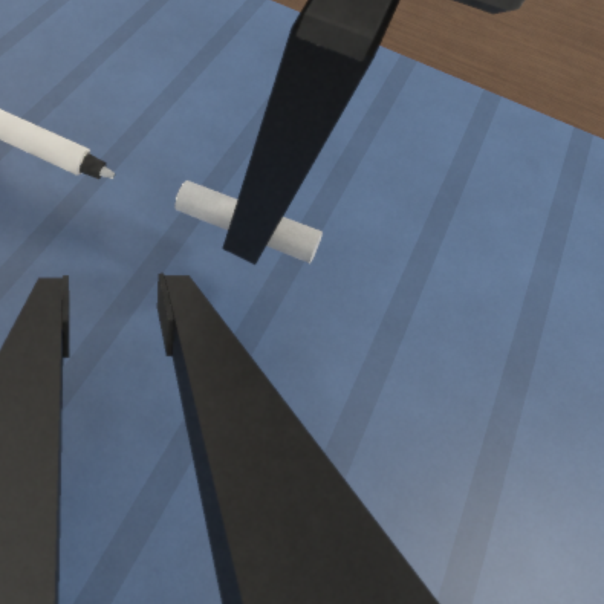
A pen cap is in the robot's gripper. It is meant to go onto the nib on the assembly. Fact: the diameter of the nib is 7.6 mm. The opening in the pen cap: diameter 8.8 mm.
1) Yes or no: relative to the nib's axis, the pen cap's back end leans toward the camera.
yes
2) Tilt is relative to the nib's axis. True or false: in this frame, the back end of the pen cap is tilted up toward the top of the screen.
True
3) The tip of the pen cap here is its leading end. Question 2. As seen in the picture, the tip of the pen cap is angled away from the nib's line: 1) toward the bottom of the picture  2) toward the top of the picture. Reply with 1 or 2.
1
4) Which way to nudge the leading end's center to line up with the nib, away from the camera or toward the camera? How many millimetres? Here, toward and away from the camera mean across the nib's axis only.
Can't tell exactly from this view: probably between 5 mm toward and 6 mm away. A closer look or another angle would help.
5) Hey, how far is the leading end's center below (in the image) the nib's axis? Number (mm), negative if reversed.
-4
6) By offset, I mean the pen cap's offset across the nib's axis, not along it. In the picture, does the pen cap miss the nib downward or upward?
It misses upward in the picture.
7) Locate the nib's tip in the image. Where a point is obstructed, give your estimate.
(114, 176)
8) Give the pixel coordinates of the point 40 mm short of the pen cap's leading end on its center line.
(291, 238)
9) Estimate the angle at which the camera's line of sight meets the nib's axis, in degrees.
77°
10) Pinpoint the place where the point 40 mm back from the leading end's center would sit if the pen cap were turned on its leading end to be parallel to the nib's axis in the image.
(289, 243)
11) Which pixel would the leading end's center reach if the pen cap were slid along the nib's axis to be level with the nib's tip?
(118, 166)
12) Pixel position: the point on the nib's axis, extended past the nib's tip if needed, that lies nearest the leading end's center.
(176, 204)
